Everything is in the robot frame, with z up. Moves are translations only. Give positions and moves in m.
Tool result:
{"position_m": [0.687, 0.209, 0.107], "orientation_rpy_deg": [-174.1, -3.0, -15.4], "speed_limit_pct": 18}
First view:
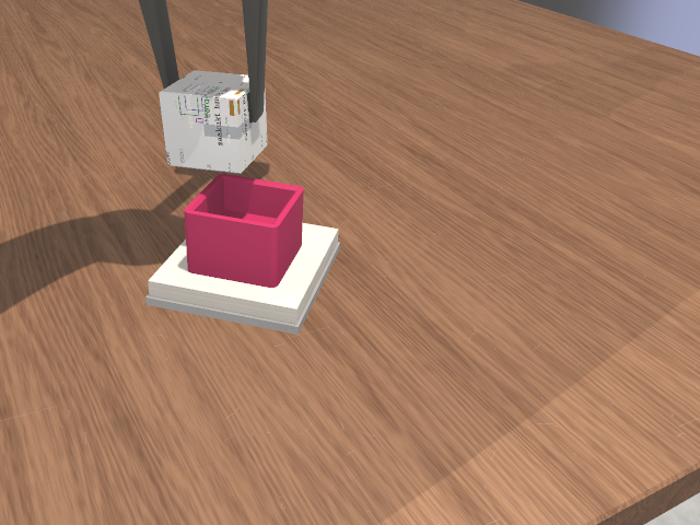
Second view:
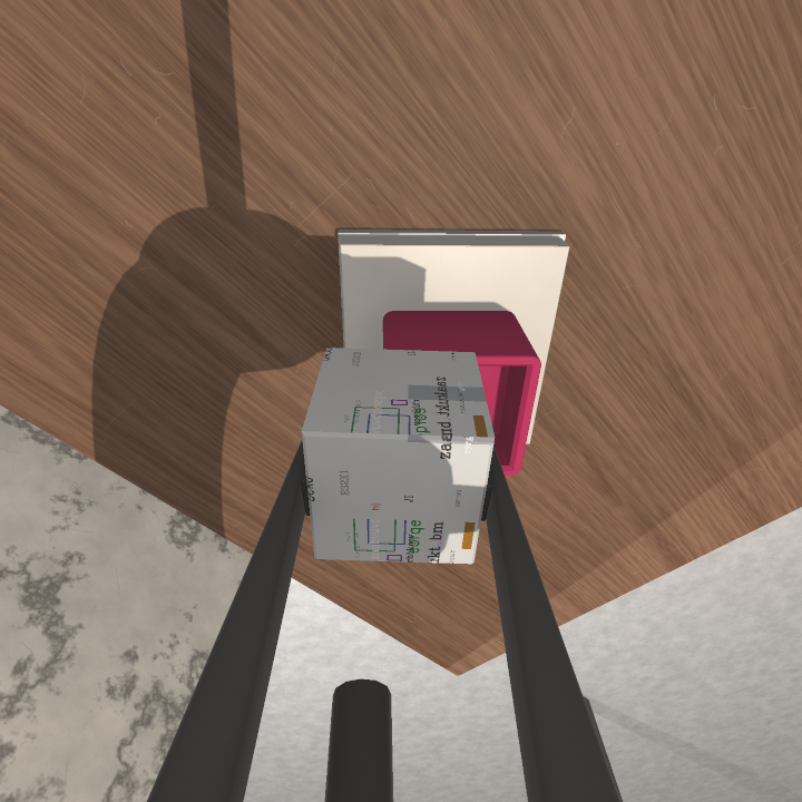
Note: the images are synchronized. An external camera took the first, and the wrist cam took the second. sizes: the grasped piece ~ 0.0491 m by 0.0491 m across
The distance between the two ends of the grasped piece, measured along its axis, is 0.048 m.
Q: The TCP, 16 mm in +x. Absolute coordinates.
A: [0.703, 0.209, 0.107]

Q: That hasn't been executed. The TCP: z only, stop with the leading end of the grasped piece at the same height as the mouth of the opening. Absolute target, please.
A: [0.687, 0.209, 0.089]
